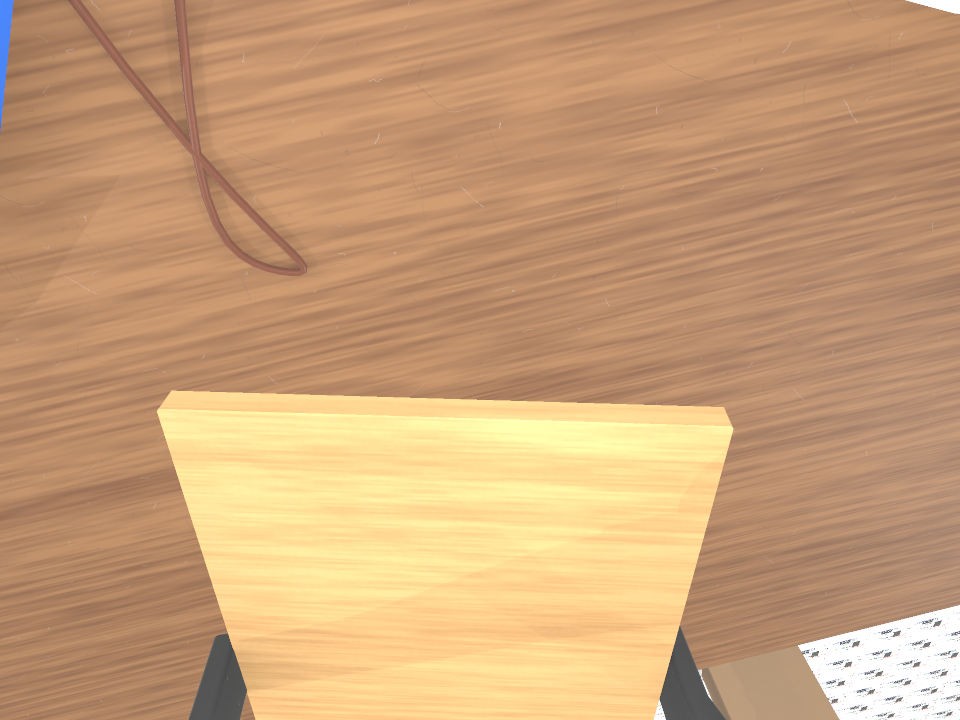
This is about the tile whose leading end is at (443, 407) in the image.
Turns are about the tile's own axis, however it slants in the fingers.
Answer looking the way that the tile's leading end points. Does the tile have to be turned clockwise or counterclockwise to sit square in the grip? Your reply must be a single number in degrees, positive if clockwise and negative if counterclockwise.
+6

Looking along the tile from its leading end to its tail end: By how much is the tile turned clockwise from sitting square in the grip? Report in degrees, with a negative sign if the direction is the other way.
+6

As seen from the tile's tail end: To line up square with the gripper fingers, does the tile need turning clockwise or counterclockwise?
clockwise

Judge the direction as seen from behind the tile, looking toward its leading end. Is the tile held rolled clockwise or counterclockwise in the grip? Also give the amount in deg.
6° counterclockwise
